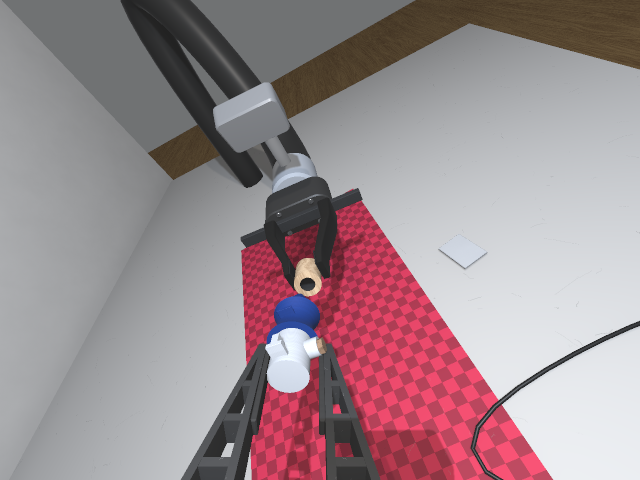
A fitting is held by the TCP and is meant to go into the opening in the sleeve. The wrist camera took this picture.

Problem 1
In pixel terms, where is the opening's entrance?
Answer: [307, 284]

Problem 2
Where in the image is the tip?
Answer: [299, 296]

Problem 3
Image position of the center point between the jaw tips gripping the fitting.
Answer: [295, 350]

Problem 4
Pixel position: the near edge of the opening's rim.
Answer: [308, 277]

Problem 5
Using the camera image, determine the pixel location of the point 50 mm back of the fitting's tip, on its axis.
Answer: [291, 352]

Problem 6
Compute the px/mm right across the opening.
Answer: 1.4

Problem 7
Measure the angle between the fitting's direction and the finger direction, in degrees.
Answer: 1.5 degrees

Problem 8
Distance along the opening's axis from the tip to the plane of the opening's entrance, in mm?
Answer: 24.2 mm

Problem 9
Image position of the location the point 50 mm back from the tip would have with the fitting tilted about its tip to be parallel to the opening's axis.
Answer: [294, 351]

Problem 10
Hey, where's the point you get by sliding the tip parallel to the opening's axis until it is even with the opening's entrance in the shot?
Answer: [301, 278]

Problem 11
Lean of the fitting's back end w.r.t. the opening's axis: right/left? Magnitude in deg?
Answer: left, 1.5 degrees

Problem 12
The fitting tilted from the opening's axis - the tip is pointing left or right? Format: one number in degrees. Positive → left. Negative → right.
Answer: -1.5

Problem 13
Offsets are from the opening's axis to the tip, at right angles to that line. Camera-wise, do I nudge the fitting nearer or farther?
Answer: farther

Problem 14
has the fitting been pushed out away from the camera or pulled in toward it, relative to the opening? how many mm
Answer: pulled in toward the camera, 4.4 mm
